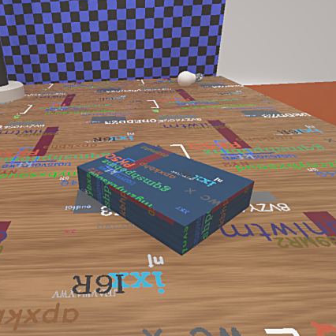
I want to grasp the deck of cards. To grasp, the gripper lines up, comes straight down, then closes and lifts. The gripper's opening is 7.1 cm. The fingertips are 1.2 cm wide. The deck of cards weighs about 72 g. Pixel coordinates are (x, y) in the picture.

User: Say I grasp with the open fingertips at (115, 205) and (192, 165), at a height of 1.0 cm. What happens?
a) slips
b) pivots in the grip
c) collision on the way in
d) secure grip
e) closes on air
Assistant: d
